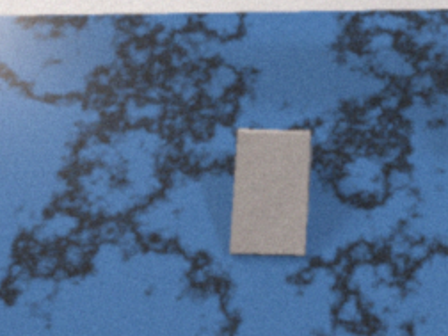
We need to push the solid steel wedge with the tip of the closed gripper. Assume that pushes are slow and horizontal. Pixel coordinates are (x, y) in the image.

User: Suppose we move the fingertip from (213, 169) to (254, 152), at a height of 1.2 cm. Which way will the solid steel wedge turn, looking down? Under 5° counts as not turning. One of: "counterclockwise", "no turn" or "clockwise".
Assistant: clockwise
